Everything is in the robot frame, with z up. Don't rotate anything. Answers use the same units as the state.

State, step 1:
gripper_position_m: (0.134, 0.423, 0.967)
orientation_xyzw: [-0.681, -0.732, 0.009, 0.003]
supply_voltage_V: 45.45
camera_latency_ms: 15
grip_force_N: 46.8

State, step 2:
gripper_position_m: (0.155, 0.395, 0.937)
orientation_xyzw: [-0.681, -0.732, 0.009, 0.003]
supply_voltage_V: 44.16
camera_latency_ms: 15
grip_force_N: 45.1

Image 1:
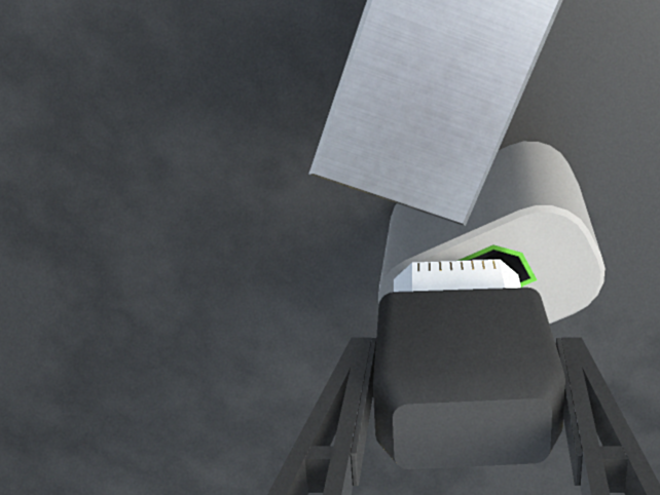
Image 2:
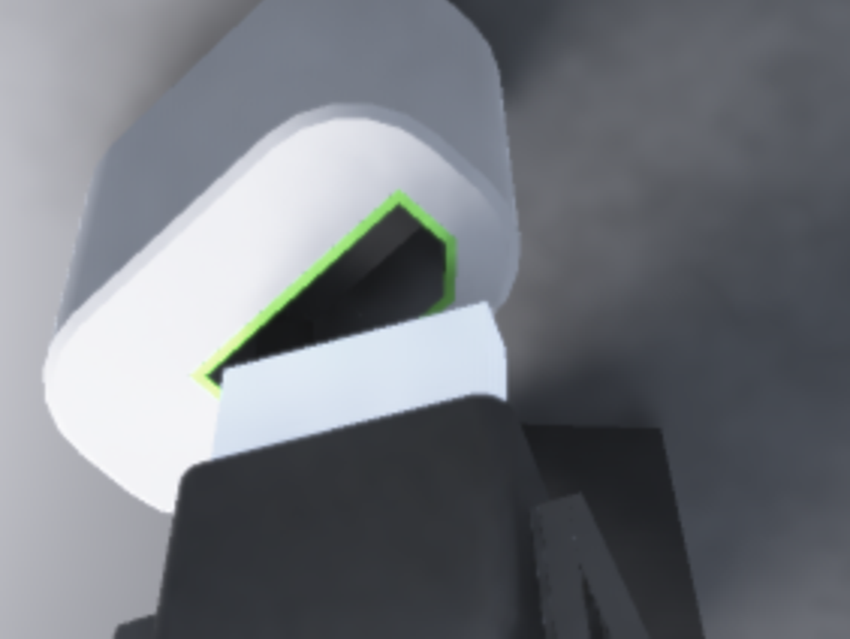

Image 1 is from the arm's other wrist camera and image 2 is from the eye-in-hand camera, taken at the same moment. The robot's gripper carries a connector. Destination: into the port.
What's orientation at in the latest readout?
[-0.681, -0.732, 0.009, 0.003]

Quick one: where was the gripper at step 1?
(0.134, 0.423, 0.967)

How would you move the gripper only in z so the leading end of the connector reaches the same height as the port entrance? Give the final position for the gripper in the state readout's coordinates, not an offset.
(0.155, 0.395, 0.933)
